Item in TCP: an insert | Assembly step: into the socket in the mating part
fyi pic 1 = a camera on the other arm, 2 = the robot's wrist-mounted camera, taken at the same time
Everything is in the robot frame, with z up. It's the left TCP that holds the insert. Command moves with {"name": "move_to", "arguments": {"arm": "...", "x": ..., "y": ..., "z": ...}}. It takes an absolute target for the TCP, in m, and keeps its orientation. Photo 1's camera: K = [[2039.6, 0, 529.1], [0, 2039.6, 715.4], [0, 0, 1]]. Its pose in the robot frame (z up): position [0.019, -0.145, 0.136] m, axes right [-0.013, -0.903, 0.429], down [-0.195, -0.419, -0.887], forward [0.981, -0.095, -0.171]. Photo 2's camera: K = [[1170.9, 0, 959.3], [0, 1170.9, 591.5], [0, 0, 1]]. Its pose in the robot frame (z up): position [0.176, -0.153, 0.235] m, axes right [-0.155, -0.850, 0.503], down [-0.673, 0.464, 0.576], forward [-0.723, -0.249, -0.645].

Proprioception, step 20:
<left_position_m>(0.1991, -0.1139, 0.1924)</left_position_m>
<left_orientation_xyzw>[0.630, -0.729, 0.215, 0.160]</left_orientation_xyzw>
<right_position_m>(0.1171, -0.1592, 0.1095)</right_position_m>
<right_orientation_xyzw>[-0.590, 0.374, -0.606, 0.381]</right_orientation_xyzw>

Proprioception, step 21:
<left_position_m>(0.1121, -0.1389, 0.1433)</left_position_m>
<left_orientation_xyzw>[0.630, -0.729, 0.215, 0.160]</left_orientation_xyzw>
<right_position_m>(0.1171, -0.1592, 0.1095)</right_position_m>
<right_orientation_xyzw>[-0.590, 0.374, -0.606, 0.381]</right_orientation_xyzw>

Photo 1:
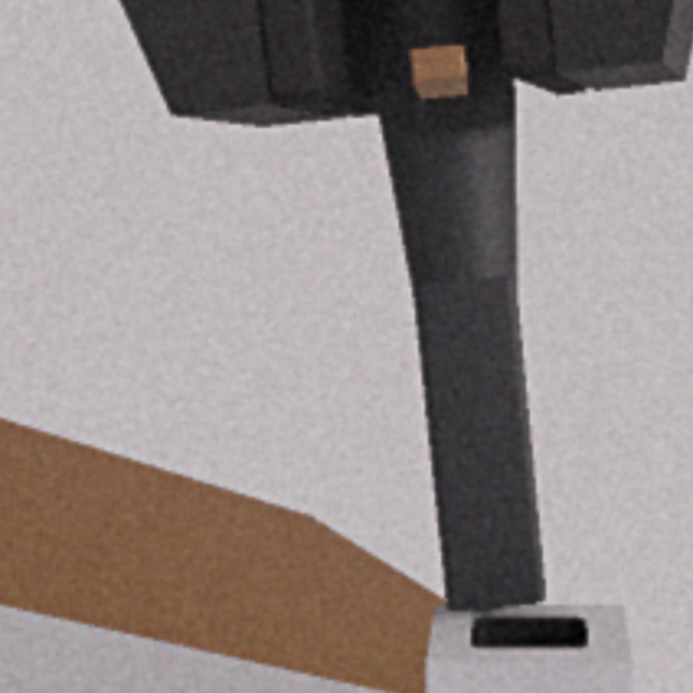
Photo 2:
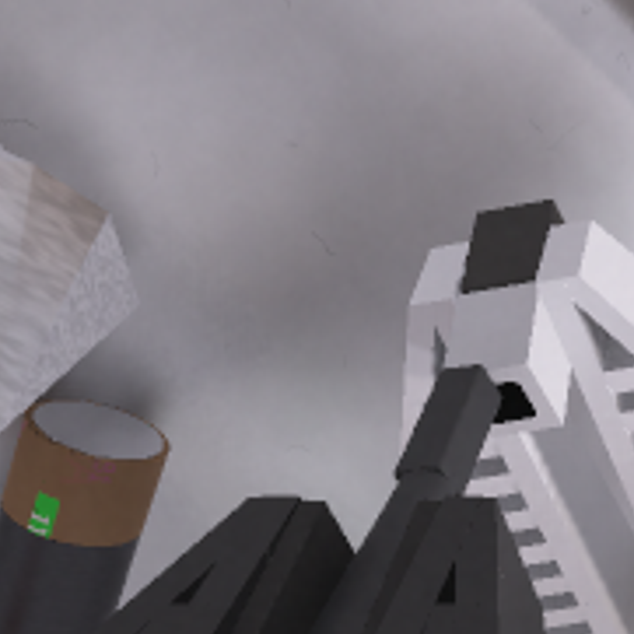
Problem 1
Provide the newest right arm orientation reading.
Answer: [-0.590, 0.374, -0.606, 0.381]

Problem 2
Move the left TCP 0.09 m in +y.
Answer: {"name": "move_to", "arguments": {"arm": "left", "x": 0.1121, "y": -0.0489, "z": 0.1433}}

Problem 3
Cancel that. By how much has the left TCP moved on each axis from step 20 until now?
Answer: (-0.0870, -0.0250, -0.0491)

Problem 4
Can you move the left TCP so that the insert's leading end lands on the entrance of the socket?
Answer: {"name": "move_to", "arguments": {"arm": "left", "x": 0.1086, "y": -0.1407, "z": 0.1430}}
